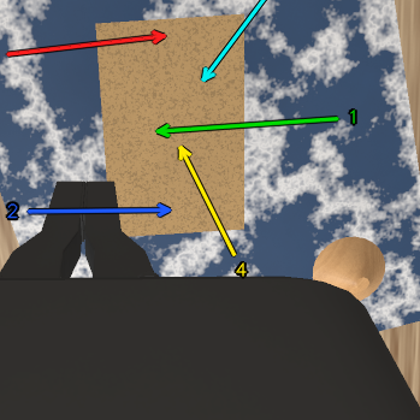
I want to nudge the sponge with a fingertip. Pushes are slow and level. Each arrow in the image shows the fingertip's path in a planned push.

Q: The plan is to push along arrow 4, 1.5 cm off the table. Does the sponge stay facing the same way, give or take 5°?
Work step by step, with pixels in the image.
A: The push goes from [234, 254] to [180, 147].
In the image, it goes mostly up.
The center of mass is at [170, 127].
The push's line passes through the center of mass.
Pushing up, through the center of mass, slides it with almost no turn.
Answer: Yes
